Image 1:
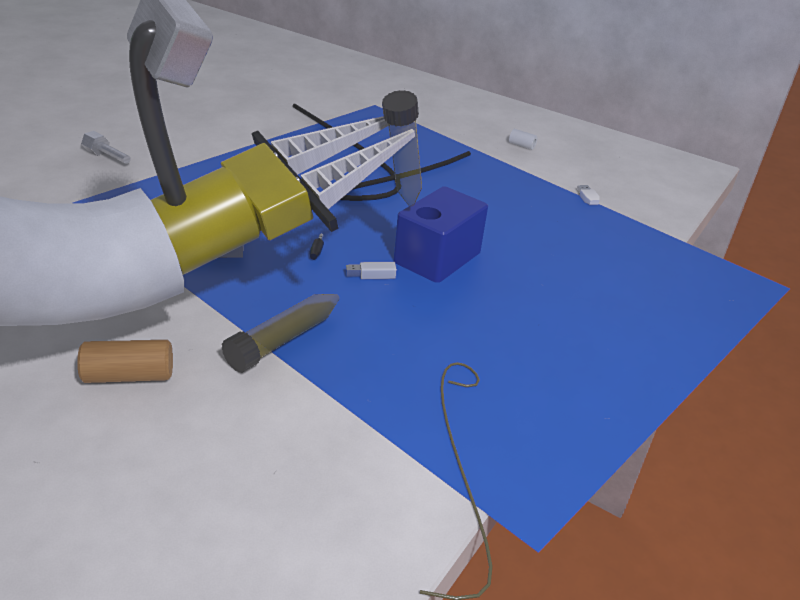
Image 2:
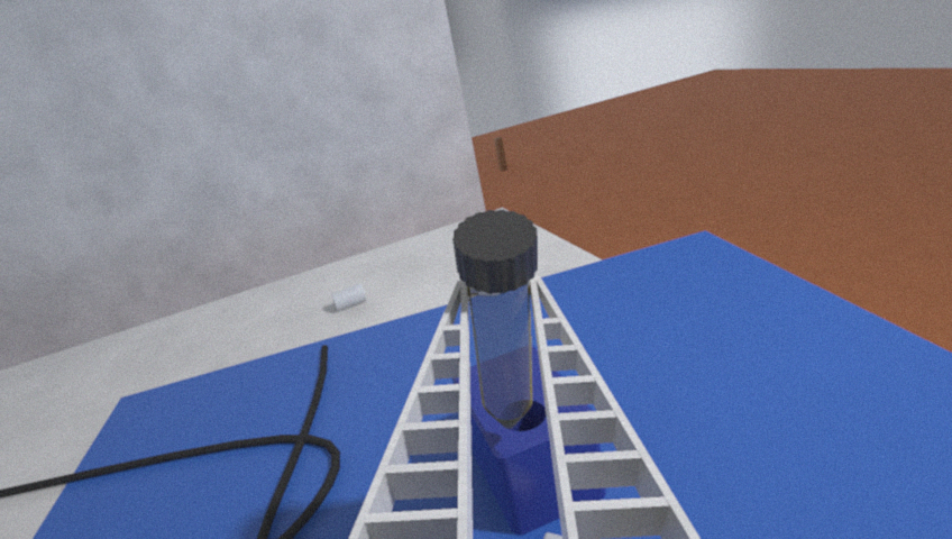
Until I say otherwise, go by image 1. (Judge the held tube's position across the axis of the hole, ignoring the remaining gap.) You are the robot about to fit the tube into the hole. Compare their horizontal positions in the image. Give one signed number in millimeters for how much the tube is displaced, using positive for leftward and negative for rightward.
+15.3 mm
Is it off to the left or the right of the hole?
left
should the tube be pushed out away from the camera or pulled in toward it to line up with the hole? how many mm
pushed out away from the camera, 4.3 mm
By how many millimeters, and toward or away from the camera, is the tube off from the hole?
4.3 mm toward the camera.
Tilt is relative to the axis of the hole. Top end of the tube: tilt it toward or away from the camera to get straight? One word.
away
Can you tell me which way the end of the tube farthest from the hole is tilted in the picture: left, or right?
Left
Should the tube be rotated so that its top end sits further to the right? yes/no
yes
